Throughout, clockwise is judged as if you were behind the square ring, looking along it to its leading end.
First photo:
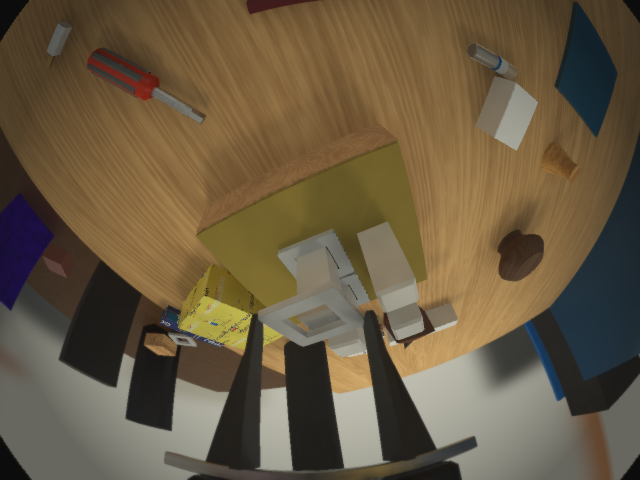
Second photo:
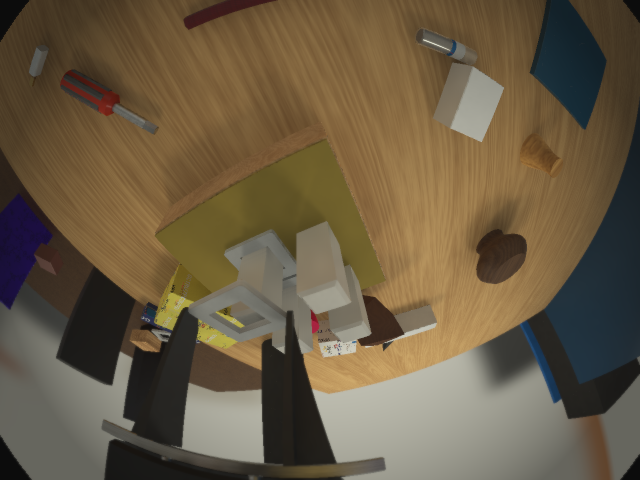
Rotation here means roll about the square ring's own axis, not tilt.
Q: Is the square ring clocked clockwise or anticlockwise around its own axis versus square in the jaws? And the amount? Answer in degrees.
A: 30° anticlockwise
